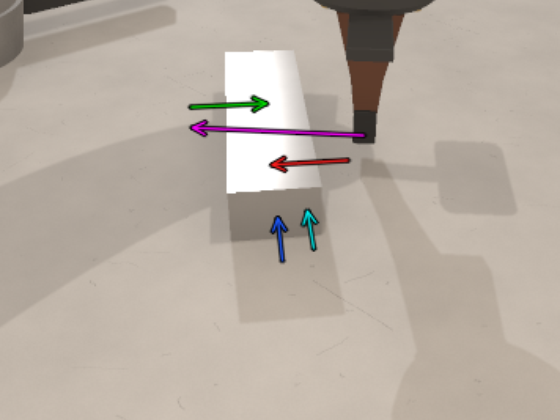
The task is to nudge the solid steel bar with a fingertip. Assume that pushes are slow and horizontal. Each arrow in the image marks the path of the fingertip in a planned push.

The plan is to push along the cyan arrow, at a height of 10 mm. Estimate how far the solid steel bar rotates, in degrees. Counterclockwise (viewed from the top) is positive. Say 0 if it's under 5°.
0
